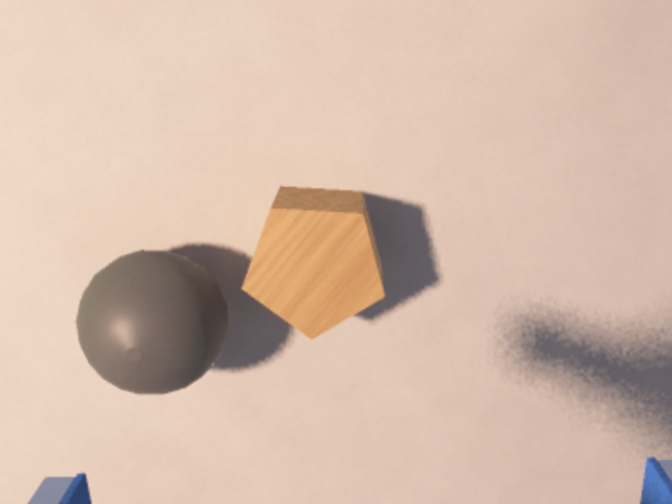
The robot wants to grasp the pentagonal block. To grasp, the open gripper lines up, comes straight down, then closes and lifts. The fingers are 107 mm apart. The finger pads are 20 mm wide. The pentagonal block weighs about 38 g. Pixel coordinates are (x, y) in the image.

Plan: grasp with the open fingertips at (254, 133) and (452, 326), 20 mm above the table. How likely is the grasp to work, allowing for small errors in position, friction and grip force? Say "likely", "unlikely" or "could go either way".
could go either way
